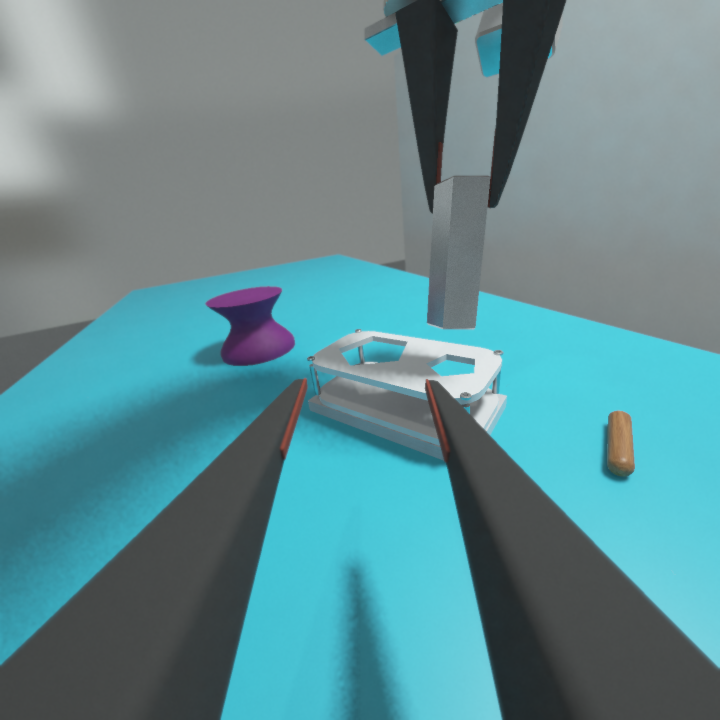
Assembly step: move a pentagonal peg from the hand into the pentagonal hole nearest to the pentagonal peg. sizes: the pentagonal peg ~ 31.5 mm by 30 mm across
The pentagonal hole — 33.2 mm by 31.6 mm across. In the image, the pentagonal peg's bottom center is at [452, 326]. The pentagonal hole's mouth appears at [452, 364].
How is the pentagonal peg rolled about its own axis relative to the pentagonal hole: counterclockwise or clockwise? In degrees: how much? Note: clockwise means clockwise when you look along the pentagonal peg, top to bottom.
counterclockwise, 1°

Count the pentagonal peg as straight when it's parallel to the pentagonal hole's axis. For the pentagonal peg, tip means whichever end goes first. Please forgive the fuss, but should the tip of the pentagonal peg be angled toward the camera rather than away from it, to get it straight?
No

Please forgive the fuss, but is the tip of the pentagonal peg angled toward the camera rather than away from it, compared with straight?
Yes

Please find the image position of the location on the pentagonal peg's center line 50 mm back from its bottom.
[459, 242]

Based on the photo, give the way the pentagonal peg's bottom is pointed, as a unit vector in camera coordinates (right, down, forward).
[0.00, 0.96, 0.27]

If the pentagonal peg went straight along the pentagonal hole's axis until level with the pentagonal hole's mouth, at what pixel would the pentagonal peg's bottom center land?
[452, 364]

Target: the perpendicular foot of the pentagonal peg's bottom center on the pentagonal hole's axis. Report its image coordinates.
[452, 326]
